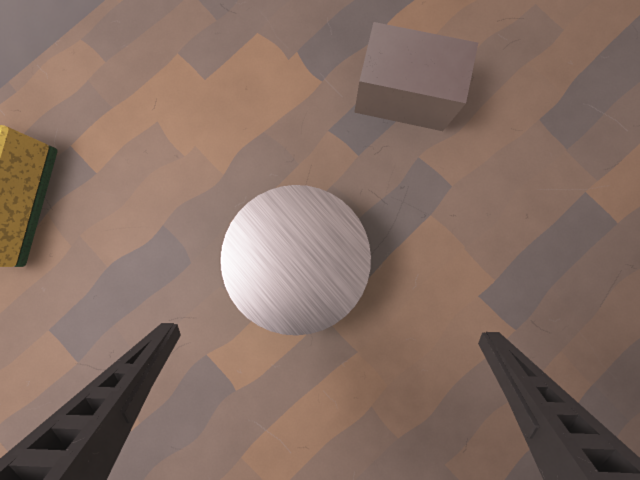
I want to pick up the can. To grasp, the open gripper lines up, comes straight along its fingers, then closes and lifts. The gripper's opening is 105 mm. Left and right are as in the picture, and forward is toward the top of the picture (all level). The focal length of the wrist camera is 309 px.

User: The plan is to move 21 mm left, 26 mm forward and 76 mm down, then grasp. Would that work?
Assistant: Yes

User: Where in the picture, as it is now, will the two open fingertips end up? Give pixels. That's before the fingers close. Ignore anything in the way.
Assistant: [207, 260] and [380, 264]

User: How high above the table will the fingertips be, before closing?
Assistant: 22 mm

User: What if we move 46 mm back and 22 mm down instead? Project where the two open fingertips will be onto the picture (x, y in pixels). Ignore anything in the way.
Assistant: [200, 432] and [458, 442]

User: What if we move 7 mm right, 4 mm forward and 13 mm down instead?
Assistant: [213, 312] and [480, 319]

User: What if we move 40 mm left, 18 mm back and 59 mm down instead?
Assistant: [156, 341] and [350, 346]

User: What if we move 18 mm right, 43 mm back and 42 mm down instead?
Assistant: [255, 405] and [480, 413]
